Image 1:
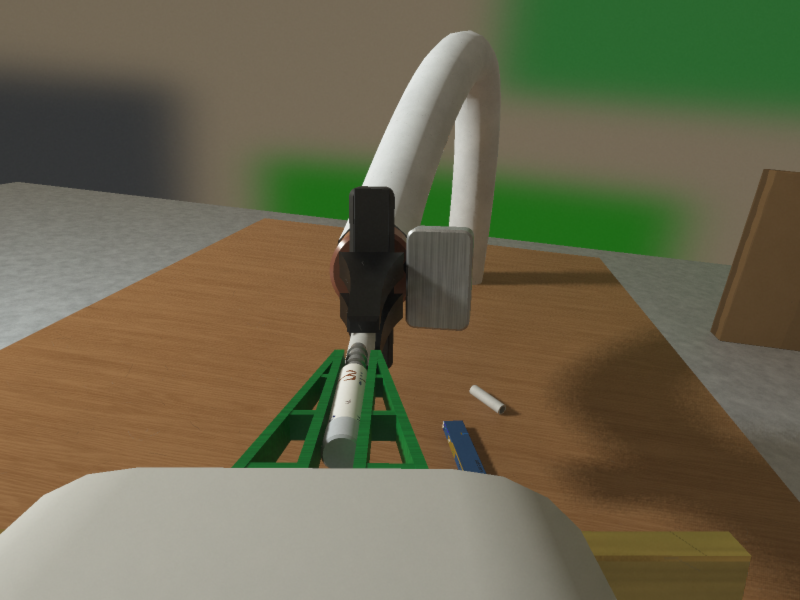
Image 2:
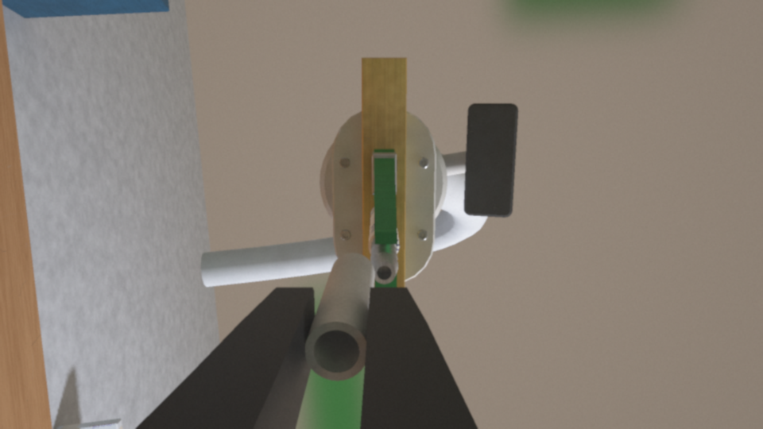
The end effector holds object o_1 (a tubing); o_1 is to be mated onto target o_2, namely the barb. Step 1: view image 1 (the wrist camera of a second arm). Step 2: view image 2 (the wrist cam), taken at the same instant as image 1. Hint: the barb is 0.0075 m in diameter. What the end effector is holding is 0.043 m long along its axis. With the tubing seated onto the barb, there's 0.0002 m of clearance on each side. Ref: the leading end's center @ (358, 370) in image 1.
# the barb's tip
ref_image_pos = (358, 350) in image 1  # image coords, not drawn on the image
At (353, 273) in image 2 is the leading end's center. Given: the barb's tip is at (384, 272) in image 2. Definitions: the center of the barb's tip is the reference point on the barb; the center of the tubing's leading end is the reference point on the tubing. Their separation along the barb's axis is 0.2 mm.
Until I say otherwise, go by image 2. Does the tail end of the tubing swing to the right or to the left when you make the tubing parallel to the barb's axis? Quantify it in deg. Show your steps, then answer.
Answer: Leading end at (353, 273)
30 mm back along its center line: (342, 321)
If it were straight, that would be at (344, 321)
The difference has a component of 2.0 px to the left
At about 5.16 px/mm, that's 2.0 / 5.16 = 0.4 mm
Its tail end leans asin(0.4 / 30) = 1° that way, so its leading end points to the right
Answer: Right, 1°
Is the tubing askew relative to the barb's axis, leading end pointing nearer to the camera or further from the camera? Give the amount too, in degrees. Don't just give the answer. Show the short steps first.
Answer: If it were straight, the tubing would be seen about 18° from end-on
It's seen about 19° from end-on
Its tail end leans 19 - 18 = 1° further from the camera, so its leading end points nearer to the camera
Answer: Nearer, 1°
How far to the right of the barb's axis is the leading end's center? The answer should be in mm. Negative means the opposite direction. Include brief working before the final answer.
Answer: Leading end at (353, 273), barb at (384, 272)
Gap along the axis ≈ 0.2 mm
Pushed straight on, it lands at (353, 273)
Its miss has a component of 31.0 px to the left
Scale that way ≈ 3.99 px/mm
Offset = 31.0 / 3.99 = 7.8 mm
Answer: -7.8
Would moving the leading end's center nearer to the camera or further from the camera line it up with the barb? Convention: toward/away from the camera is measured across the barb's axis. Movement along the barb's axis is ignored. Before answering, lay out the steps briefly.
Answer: Image 2: leading end at (353, 273), barb at (384, 272)
Image 1: leading end at (358, 370), barb at (358, 350)
Let g be the gap along the axis, d the offset away from image 2's camera, and s the offset to the right in image 2
s ≈ -7.8 mm
In image 2 it looks 0.0 mm out along the axis: 0.31 g + 0.95 d + 0.09 s = 0.0
In image 1 it looks -7.2 mm out along the axis: 0.34 g - 0.22 d + 0.92 s = -7.2
Solving: g = 0.3 mm, d = 0.6 mm
Answer: Nearer
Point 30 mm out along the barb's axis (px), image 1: (362, 326)
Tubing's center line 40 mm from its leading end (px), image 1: (363, 337)
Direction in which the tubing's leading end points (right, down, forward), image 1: [0.03, 0.22, -0.97]
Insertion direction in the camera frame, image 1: [0.03, 0.23, -0.97]
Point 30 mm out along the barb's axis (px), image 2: (385, 321)
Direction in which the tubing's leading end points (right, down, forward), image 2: [0.01, -0.20, 0.98]
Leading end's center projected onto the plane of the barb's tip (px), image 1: (358, 370)
